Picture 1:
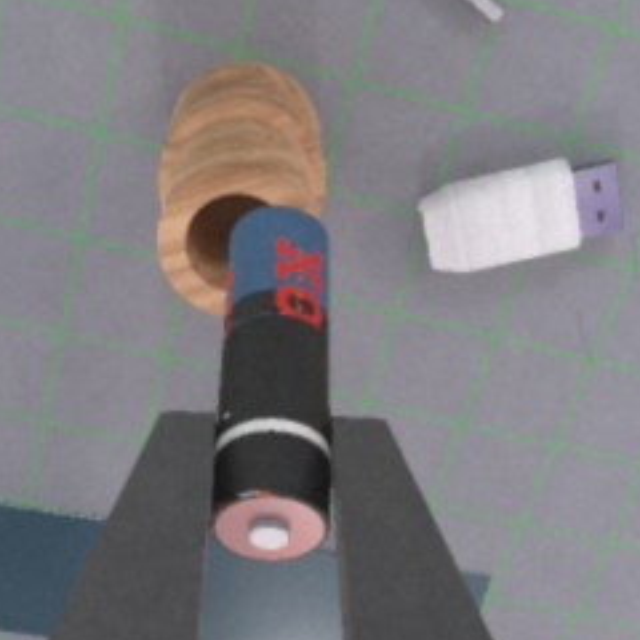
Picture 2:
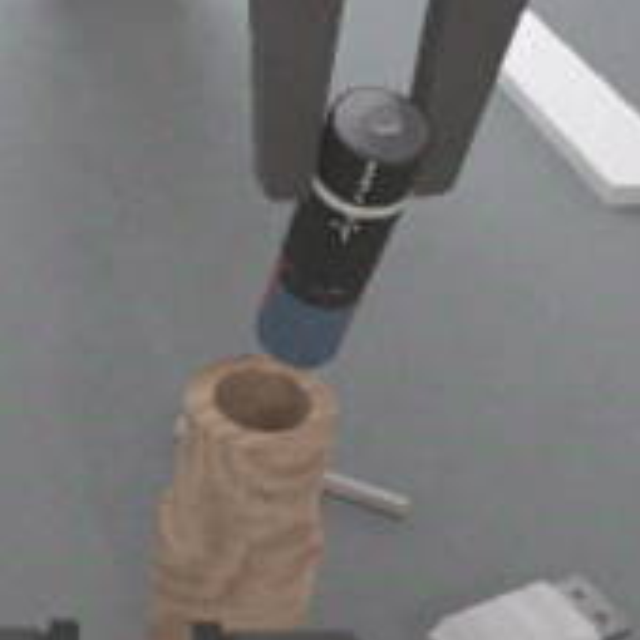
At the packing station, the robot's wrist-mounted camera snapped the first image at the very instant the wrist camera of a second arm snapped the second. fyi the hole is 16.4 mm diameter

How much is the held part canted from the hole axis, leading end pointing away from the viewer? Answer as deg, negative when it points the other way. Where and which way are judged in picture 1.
-20
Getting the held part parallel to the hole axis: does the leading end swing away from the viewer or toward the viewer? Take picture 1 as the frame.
away
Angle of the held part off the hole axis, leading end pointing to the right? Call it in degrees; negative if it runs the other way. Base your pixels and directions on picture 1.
1
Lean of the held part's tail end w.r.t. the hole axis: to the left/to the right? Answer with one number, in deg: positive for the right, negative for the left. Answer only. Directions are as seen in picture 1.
-1
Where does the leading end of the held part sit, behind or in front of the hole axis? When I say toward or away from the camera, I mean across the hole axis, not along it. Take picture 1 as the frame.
in front
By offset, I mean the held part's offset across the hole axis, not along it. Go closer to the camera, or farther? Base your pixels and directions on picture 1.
Farther.
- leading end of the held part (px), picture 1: [279, 241]
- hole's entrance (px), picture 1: [238, 244]
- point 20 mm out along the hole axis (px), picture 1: [234, 299]
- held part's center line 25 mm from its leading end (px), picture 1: [275, 370]
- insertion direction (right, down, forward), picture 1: [-0.03, -0.49, 0.87]
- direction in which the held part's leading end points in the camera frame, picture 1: [0.00, -0.76, 0.65]
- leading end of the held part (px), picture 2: [297, 333]
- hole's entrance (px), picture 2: [261, 400]
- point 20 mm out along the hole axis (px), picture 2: [278, 299]
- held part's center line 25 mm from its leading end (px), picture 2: [335, 239]
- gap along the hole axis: 9.7 mm
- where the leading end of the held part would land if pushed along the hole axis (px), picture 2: [289, 380]
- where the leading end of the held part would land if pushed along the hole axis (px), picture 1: [279, 217]
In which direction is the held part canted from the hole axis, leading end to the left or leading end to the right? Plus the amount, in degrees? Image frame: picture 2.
7° left
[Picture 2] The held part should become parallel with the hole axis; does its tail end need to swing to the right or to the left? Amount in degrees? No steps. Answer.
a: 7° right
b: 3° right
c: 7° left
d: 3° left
c
